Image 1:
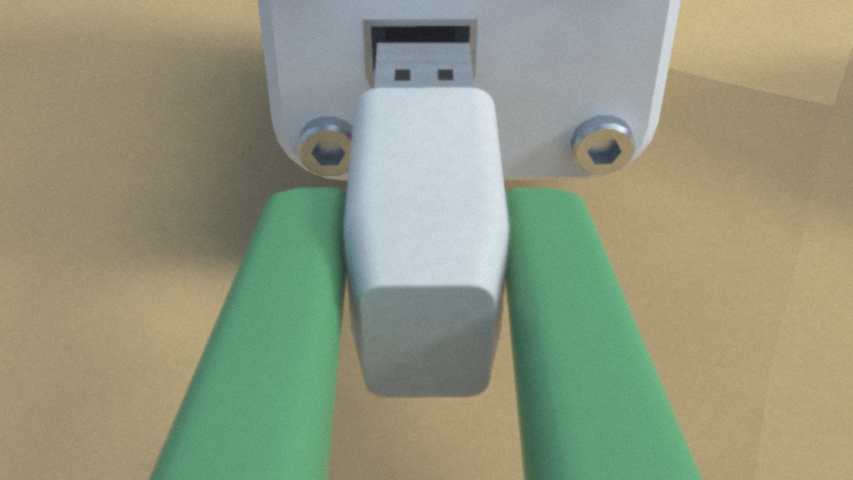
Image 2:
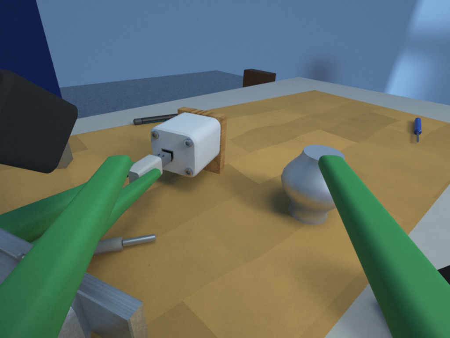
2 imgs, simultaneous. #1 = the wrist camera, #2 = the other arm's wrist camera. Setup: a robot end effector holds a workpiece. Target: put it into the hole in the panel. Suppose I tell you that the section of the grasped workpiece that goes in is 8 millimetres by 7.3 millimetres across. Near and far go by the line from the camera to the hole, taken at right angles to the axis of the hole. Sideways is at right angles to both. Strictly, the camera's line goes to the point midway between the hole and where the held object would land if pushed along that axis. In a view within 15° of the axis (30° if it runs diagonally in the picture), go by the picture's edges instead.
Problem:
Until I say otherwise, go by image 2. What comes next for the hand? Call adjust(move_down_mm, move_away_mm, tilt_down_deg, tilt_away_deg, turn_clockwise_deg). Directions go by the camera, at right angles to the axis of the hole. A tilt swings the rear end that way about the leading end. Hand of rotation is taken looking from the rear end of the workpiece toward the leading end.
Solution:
adjust(-0.3, 0.0, 0, 0, 0)
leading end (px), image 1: (423, 78)
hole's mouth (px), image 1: (420, 66)
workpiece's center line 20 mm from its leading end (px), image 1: (425, 218)
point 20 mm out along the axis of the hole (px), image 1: (421, 200)
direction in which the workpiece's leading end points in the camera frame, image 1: [-0.01, -0.64, 0.77]
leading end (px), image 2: (166, 156)
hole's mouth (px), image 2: (167, 155)
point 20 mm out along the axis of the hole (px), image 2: (149, 167)
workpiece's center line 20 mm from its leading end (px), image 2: (147, 169)
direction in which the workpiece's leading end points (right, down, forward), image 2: [0.40, -0.44, 0.80]
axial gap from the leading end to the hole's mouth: 1.8 mm
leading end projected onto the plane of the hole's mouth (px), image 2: (167, 155)
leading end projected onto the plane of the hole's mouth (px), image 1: (423, 68)

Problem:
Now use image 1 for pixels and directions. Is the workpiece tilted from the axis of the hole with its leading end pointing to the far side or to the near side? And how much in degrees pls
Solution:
0 degrees

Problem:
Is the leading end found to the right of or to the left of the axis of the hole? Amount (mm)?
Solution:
right, 0.3 mm
